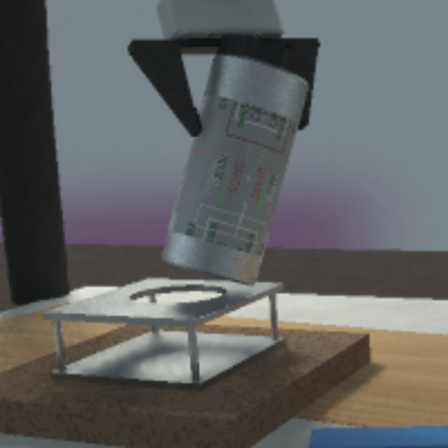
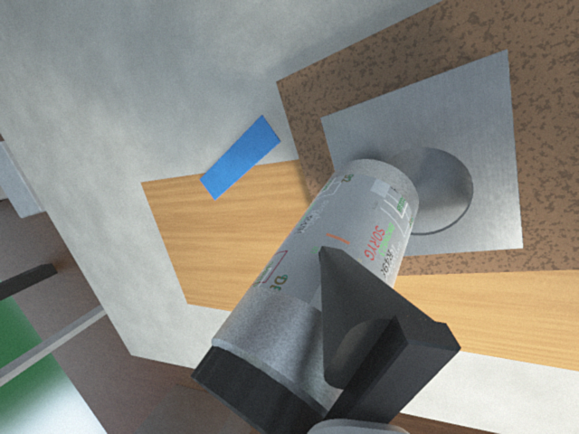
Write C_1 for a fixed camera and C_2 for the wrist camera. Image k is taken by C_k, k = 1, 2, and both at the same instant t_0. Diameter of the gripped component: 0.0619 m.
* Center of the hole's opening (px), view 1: [178, 293]
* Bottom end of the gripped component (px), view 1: [207, 274]
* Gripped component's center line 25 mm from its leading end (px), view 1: [218, 236]
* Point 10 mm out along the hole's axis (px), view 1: [177, 278]
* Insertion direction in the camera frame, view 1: [0.04, 0.96, 0.27]
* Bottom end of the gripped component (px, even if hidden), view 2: [370, 197]
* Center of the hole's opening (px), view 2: [417, 194]
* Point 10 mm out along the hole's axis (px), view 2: [417, 198]
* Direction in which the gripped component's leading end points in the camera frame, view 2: [0.50, -0.63, 0.60]
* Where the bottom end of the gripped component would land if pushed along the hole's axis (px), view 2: [373, 190]
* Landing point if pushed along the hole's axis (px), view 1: [209, 297]
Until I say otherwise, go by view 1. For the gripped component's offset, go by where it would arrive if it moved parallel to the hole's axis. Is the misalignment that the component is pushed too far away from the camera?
No
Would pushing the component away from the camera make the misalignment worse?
No
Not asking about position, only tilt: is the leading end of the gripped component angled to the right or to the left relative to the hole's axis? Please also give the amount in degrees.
19° left
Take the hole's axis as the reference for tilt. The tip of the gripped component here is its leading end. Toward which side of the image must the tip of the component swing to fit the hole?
Right
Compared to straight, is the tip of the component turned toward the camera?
Yes
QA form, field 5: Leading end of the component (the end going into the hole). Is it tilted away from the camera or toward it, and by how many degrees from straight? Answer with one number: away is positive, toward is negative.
-7°
